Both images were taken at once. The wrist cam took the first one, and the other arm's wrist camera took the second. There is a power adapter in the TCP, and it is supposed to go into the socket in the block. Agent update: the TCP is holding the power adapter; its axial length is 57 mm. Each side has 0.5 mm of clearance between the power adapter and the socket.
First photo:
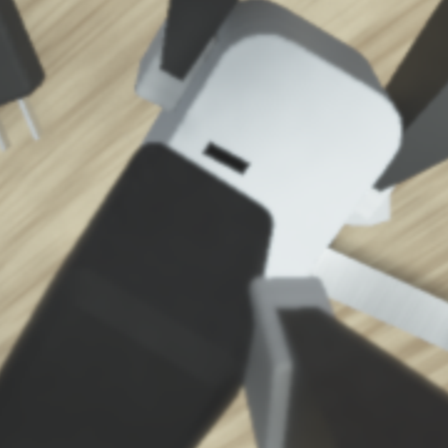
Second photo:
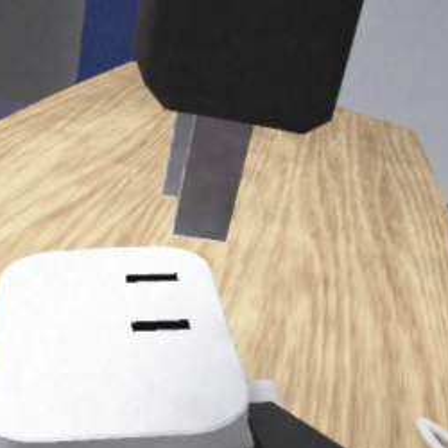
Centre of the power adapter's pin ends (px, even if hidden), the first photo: [179, 213]
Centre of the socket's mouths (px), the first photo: [205, 191]
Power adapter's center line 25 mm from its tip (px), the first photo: [145, 289]
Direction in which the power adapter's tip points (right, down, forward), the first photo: [0.21, -0.55, 0.81]
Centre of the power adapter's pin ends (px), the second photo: [191, 217]
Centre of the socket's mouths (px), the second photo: [156, 300]
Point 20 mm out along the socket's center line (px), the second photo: [155, 156]
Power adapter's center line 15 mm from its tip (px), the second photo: [215, 102]
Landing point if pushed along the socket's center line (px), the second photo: [188, 298]
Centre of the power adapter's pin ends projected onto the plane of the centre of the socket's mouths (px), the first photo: [179, 179]

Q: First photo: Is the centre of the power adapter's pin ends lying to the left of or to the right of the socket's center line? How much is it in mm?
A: 4 mm left

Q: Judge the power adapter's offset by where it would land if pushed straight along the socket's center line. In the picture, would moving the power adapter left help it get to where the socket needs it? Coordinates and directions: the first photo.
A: No

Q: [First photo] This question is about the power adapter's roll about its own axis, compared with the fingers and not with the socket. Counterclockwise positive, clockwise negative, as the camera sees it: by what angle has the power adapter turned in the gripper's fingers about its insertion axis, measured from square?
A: -31°

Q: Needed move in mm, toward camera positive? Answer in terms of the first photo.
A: -2 mm

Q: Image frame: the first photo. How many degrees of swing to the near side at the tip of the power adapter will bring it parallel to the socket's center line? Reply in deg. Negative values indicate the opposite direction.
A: 5

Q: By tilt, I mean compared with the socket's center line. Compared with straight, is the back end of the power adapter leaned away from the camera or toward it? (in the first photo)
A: Toward the camera

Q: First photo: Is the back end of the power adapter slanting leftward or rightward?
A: It slants leftward.

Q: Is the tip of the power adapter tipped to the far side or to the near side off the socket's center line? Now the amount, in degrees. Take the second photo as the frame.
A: 1° to the near side
